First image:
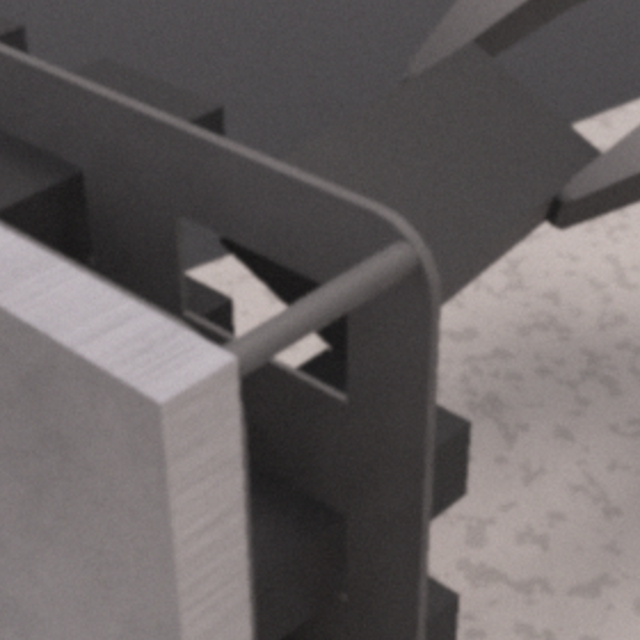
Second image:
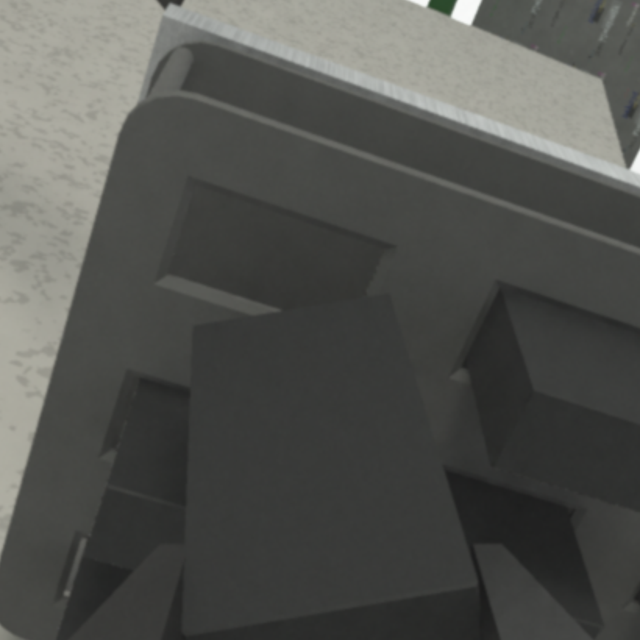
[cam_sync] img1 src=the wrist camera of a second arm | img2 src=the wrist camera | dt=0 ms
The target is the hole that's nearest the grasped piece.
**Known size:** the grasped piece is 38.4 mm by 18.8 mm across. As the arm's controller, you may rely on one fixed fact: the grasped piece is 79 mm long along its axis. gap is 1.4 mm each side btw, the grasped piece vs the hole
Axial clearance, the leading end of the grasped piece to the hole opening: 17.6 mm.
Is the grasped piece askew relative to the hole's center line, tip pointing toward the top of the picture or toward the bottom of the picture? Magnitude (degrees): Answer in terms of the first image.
4° down

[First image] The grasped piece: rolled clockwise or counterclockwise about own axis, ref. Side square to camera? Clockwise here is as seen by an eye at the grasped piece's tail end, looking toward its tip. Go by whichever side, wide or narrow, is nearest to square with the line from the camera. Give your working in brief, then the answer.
Across its tip, its midline runs from (233, 213) to (375, 346)
Square to the camera, that would run from (245, 198) to (361, 359)
So it's rolled about 16° clockwise
So: Clockwise

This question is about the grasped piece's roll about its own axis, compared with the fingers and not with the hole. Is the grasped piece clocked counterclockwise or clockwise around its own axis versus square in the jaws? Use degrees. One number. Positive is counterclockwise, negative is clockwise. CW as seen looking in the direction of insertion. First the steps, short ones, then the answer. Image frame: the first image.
Across its tip, its midline runs from (233, 213) to (375, 346)
Square in the fingers, that would run from (230, 222) to (380, 338)
So it's rolled about 8° counterclockwise
So: 8

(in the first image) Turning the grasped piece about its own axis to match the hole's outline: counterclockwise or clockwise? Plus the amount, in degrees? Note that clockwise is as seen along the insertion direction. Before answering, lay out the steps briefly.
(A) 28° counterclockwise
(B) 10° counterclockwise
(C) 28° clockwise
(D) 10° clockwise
Across its tip, its midline runs from (233, 213) to (375, 346)
Matched to the hole, that would run from (227, 249) to (385, 311)
So it's rolled about 28° counterclockwise
So: C

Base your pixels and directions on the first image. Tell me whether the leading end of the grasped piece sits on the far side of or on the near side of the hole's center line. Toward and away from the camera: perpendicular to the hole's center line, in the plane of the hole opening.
Far side

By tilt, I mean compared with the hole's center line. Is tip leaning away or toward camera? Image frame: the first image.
toward

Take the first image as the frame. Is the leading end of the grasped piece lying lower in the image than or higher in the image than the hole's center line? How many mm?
0.0 mm
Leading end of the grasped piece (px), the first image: (303, 279)
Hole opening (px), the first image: (269, 299)
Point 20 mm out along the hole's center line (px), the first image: (345, 254)
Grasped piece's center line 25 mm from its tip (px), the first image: (379, 224)
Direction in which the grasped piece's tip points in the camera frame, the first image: [-0.64, 0.47, -0.61]
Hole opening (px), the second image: (274, 265)
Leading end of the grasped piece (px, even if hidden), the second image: (298, 349)
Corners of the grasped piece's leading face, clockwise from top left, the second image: (195, 326), (387, 294), (396, 371), (212, 401)
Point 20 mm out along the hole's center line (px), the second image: (270, 309)
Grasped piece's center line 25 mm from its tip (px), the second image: (308, 422)
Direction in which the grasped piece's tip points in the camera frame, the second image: [-0.10, -0.49, 0.87]
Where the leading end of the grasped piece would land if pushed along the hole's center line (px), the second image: (300, 308)
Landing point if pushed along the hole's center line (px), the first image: (237, 318)
